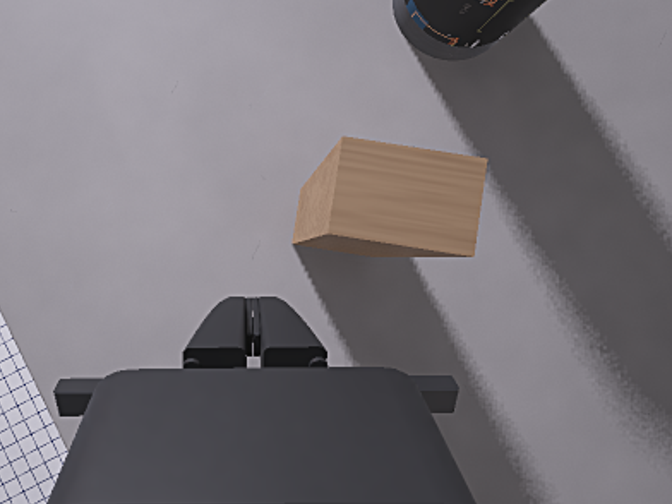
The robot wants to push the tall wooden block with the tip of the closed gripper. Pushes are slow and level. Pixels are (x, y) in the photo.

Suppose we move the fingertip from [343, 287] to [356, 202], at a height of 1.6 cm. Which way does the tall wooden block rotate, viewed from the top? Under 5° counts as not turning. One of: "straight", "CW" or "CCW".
CCW
